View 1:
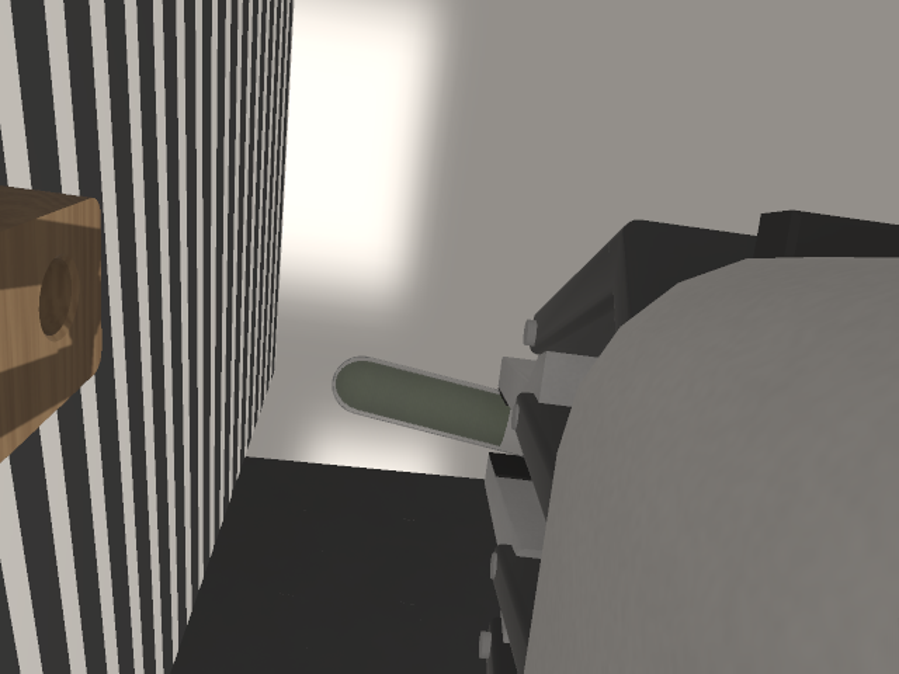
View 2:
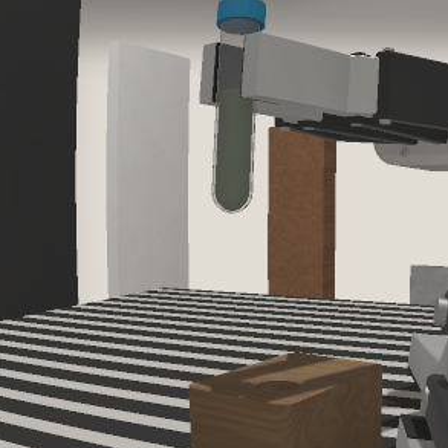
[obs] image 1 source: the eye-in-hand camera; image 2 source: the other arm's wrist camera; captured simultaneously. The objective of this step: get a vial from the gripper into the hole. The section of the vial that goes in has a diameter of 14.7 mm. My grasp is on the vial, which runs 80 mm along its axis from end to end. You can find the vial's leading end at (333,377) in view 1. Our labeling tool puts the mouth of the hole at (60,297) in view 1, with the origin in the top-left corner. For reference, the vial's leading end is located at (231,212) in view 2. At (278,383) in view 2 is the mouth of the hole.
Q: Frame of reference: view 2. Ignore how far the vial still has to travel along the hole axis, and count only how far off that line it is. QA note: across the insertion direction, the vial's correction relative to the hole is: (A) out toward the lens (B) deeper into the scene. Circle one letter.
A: A
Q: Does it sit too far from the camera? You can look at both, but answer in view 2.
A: Yes.
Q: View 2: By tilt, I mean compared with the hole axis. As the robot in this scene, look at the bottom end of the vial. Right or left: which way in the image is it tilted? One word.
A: left
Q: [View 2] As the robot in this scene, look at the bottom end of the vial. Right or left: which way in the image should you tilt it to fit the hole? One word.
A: right
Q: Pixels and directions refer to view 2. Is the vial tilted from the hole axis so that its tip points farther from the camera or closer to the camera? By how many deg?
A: 10 degrees closer
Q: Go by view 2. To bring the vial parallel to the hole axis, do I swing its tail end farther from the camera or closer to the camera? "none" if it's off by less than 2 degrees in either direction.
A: closer
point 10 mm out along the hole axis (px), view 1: (106,303)
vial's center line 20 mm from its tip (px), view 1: (411,397)
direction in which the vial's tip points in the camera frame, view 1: [-0.97, -0.25, 0.01]
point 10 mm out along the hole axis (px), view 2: (277,356)
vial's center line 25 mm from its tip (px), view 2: (234,144)
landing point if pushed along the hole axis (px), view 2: (233,381)
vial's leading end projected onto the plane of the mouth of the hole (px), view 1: (75,349)
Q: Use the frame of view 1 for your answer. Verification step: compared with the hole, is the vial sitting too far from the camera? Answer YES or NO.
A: YES
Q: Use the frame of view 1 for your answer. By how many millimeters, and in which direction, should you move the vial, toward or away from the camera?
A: 12.2 mm toward the camera
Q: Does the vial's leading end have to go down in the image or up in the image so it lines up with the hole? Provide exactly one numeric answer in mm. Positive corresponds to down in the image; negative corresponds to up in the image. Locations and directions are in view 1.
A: -11.5
